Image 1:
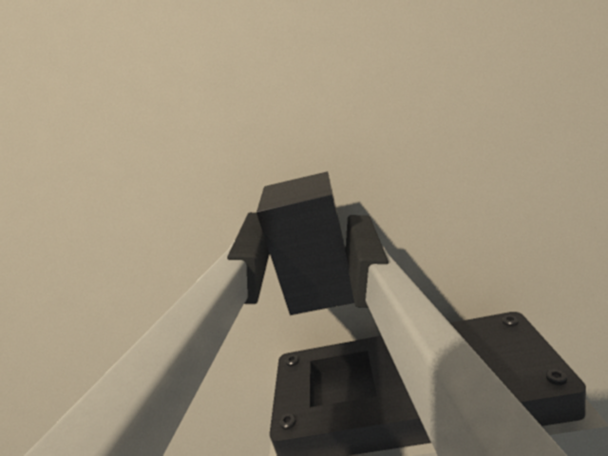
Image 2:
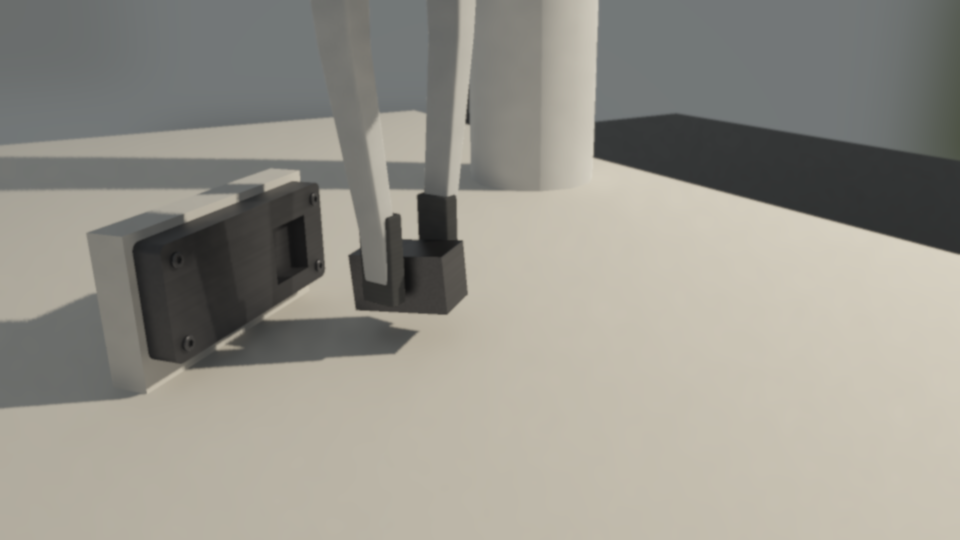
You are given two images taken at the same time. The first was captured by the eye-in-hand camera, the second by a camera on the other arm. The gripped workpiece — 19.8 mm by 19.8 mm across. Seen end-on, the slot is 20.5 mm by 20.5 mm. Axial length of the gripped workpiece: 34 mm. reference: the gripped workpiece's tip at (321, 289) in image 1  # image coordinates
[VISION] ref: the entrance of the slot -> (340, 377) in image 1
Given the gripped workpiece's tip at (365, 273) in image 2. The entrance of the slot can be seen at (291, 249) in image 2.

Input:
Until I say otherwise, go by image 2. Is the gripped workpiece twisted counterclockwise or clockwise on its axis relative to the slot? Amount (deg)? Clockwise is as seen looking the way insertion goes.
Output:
0°
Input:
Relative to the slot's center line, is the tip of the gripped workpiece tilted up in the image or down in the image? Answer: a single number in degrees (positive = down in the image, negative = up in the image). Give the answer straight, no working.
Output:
4
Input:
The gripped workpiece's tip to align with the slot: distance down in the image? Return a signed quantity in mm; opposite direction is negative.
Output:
-5.7
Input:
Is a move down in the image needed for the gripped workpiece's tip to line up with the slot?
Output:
no
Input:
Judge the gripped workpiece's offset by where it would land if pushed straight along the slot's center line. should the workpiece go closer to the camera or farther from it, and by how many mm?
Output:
closer to the camera, 1.6 mm
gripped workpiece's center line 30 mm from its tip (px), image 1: (298, 202)
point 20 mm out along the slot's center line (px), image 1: (327, 326)
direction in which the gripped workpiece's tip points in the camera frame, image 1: [0.24, 0.88, 0.42]
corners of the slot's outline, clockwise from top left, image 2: (272, 229), (304, 214), (308, 267), (277, 285)
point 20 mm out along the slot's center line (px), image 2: (340, 254)
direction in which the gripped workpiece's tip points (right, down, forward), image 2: [-0.94, -0.03, 0.34]
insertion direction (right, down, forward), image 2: [-0.94, -0.10, 0.32]
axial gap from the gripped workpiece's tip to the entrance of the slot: 29.4 mm
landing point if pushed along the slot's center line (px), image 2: (291, 265)
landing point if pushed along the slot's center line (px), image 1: (340, 364)
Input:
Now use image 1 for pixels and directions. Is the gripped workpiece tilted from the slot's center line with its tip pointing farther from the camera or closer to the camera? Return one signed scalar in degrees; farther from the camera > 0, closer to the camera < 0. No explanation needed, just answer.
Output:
4
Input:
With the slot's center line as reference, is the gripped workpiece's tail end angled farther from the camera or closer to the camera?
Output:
closer
